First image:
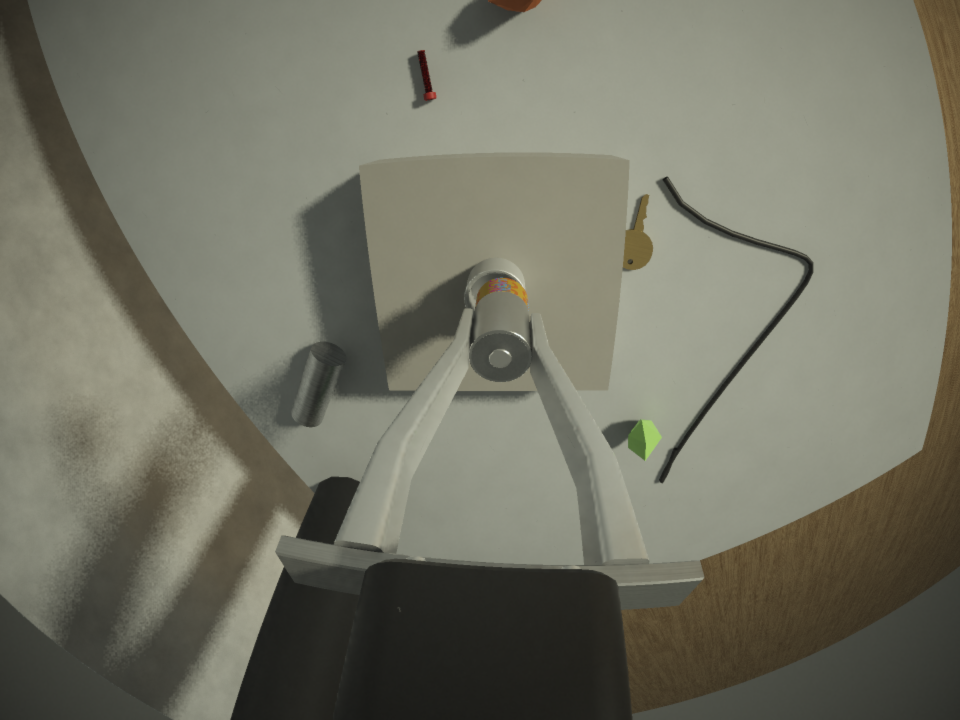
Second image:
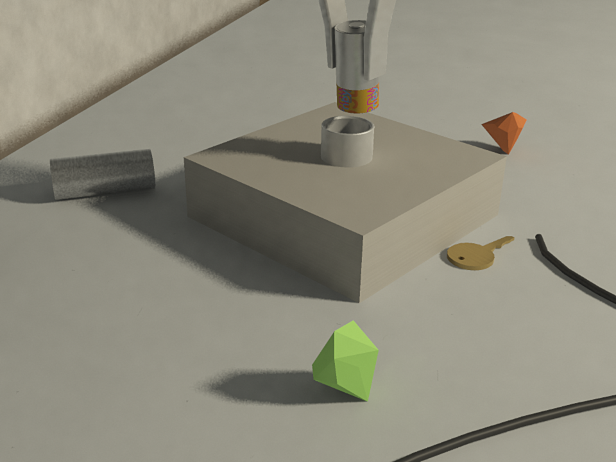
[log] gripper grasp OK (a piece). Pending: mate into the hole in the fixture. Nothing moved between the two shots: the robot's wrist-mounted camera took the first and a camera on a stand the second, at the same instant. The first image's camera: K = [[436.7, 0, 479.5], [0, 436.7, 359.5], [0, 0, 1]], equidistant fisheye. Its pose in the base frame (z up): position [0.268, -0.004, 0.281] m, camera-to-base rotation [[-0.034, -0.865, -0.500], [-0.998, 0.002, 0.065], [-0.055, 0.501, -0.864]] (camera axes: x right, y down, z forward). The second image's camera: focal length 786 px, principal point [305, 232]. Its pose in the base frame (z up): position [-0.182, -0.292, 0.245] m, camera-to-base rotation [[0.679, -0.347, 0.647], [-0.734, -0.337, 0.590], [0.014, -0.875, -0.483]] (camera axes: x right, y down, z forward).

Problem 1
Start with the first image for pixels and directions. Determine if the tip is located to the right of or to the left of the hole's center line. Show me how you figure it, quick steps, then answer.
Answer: Tip at [502, 300], hole at [495, 299]
Gap along the axis ≈ 12.6 mm
Pushed straight in, it lands at [502, 291]
Its miss has a component of 6.8 px to the right
Scale that way ≈ 1.88 px/mm
Offset = 6.8 / 1.88 = 3.6 mm
=> Right
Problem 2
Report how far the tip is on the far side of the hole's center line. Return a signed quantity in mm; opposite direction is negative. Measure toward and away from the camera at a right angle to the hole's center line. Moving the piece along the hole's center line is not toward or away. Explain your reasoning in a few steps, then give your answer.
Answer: The first image: tip at [502, 300], hole at [495, 299]
The second image: tip at [357, 105], hole at [347, 124]
Let g be the gap along the axis, d the offset away from the first image's camera, and s the offset to the right in the first image
s ≈ 3.6 mm
In the first image it looks 0.5 mm out along the axis: 0.38 g + 0.93 d - 0.02 s = 0.5
In the second image it looks 12.1 mm out along the axis: 0.93 g - 0.26 d - 0.24 s = 12.1
Solving: g = 12.7 mm, d = -4.6 mm
=> -4.6
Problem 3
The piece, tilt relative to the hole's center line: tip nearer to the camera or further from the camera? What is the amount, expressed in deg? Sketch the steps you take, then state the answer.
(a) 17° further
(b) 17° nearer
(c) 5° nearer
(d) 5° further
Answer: If it were straight, the piece would be seen about 22° from end-on
It's seen about 27° from end-on
Its tail end leans 27 - 22 = 5° further from the camera, so its tip points nearer to the camera
=> c
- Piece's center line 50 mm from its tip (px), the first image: [500, 357]
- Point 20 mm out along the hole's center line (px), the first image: [494, 314]
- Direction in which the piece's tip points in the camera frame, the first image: [0.06, -0.58, 0.82]
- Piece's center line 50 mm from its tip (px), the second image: [356, 26]
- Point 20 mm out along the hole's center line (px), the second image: [349, 94]
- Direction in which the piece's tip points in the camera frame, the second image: [0.05, 0.84, 0.54]
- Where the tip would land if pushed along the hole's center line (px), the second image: [356, 124]
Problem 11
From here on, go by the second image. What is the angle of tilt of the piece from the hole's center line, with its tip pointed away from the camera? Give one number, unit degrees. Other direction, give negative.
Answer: +4
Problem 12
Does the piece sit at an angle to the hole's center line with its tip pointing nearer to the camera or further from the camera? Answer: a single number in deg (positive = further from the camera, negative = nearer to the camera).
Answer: +4
